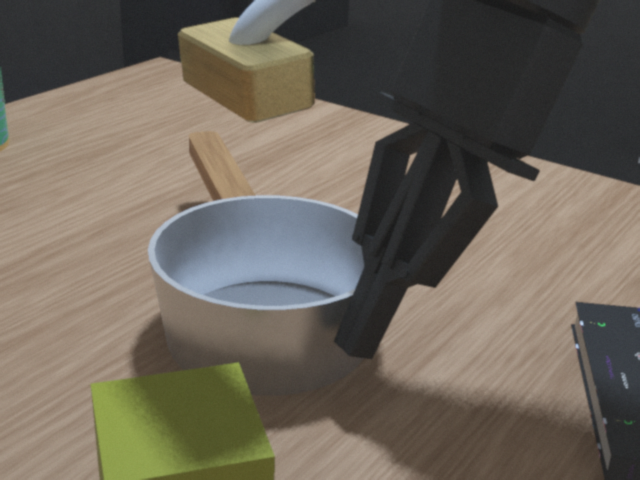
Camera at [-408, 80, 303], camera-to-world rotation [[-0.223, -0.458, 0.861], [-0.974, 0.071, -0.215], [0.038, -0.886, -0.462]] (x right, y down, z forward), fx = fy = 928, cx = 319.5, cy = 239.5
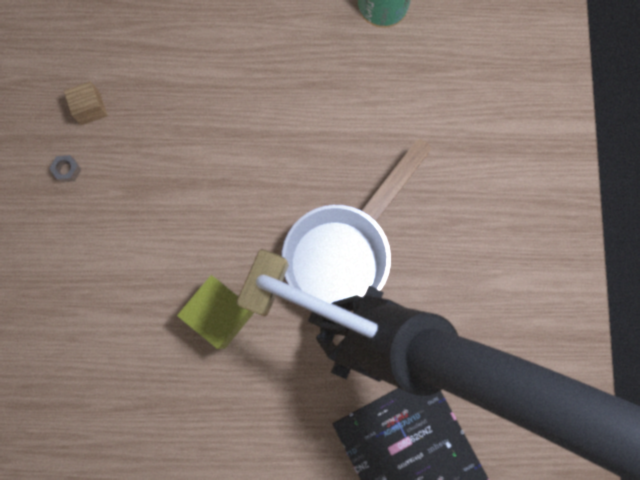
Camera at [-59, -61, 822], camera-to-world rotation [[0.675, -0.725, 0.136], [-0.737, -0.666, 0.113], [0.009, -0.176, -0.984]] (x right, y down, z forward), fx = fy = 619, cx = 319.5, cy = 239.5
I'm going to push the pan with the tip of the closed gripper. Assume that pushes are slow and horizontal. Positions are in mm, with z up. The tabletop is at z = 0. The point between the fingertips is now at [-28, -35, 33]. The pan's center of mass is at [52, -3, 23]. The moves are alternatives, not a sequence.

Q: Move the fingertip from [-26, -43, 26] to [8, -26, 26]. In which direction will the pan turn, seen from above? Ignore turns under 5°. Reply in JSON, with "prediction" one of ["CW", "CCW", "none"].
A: {"prediction": "none"}

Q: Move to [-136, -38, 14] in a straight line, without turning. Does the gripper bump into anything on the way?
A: No.

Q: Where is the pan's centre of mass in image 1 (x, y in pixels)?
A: [265, 293]

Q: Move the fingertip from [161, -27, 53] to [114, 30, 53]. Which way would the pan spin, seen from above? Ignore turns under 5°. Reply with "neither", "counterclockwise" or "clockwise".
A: counterclockwise

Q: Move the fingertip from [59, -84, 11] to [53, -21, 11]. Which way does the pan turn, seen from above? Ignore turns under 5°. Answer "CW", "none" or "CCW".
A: none

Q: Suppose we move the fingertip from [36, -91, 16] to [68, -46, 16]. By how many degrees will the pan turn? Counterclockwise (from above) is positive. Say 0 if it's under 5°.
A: 17

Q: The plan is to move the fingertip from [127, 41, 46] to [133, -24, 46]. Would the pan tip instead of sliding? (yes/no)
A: no

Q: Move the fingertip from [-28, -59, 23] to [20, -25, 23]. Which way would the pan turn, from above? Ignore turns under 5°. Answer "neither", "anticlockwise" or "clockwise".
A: neither

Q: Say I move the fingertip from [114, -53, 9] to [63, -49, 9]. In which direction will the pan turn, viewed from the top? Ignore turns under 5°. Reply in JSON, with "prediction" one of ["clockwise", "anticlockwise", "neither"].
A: {"prediction": "clockwise"}

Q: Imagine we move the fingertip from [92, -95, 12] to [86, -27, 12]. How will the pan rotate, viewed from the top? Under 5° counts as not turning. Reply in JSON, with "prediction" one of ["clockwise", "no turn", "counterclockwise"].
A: {"prediction": "counterclockwise"}
